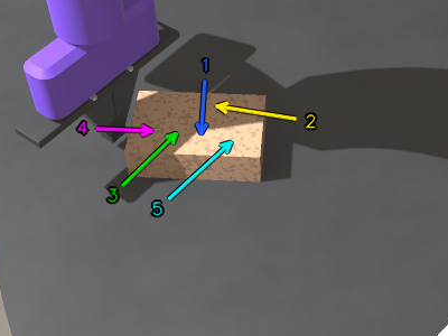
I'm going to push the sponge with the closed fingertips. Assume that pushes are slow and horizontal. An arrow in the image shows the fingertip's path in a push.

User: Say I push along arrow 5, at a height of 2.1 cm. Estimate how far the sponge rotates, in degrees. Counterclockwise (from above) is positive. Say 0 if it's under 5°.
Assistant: 27
